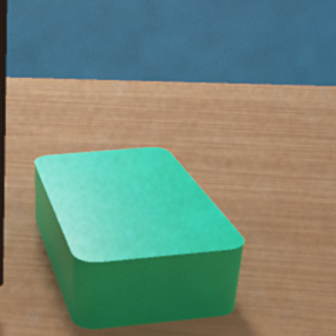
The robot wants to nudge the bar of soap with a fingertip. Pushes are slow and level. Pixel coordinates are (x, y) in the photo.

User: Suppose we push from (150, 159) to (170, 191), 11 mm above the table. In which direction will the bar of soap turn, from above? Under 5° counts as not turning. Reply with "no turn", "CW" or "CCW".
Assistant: CW
